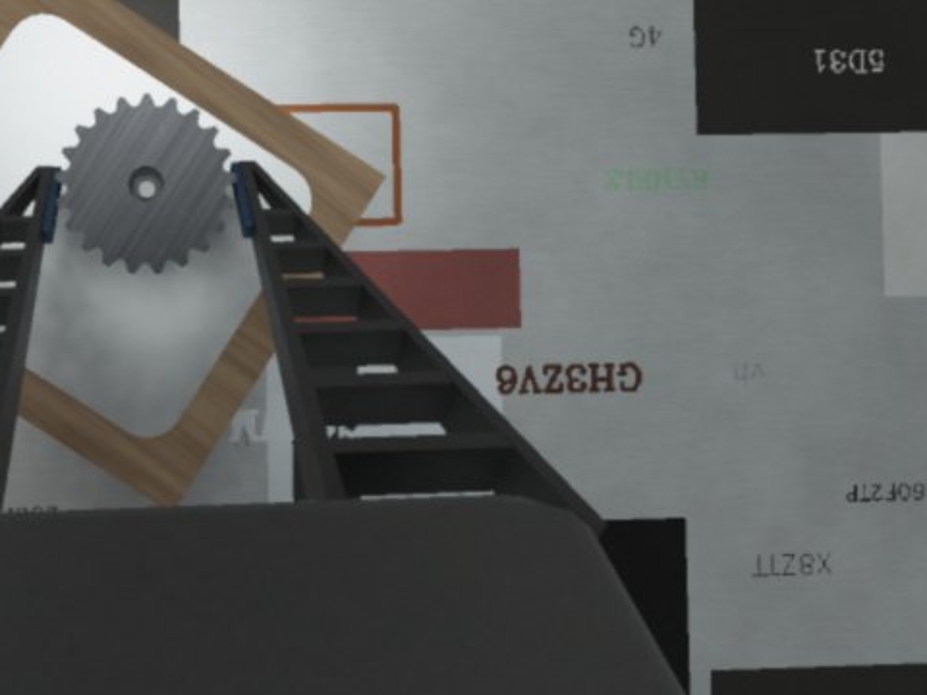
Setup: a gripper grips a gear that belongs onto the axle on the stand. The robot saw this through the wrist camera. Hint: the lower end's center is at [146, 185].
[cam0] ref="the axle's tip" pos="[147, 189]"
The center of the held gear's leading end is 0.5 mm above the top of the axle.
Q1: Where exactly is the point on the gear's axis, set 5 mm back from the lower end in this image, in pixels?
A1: [146, 184]
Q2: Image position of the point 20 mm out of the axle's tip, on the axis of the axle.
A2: [146, 185]
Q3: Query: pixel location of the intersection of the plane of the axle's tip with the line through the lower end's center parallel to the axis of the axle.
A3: [146, 185]
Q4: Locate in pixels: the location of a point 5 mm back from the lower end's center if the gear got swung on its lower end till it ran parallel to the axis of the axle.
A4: [146, 184]
